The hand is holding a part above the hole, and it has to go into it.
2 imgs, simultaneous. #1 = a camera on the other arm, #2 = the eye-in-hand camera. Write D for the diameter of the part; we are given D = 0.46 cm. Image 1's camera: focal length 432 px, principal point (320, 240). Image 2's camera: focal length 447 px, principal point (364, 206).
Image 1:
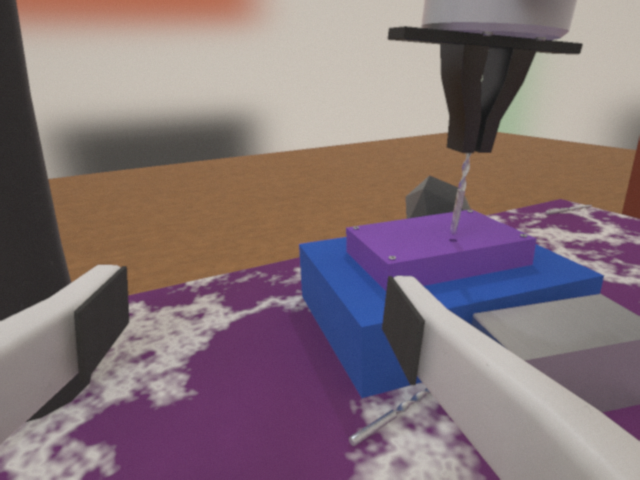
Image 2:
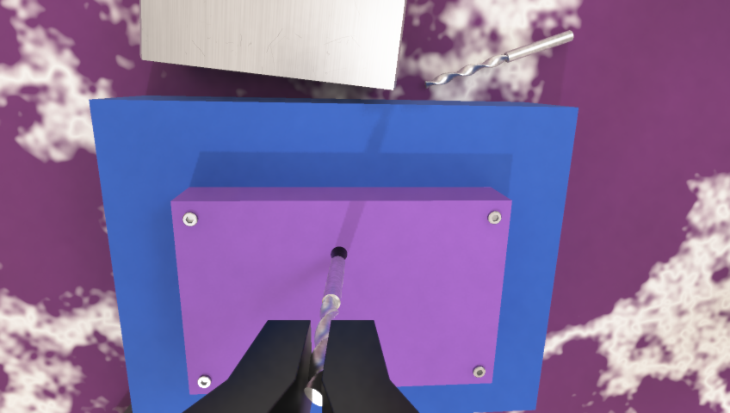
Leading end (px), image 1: (453, 233)
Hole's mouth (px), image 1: (453, 240)
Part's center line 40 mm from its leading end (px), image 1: (464, 173)
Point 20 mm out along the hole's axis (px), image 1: (455, 211)
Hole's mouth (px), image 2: (339, 254)
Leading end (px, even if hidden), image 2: (338, 262)
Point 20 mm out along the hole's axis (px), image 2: (341, 280)
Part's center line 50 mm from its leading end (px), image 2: (323, 345)
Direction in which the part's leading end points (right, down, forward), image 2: [0.00, -0.22, 0.98]
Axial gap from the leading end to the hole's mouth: 4 mm
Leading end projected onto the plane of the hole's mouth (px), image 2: (337, 257)
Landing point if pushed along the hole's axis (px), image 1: (452, 239)

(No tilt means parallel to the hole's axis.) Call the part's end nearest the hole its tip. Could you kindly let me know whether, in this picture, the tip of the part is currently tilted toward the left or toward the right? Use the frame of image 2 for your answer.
The tip is tilted toward the right.

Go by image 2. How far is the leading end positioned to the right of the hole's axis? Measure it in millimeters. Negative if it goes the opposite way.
0

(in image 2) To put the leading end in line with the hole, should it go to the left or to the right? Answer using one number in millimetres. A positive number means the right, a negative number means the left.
0
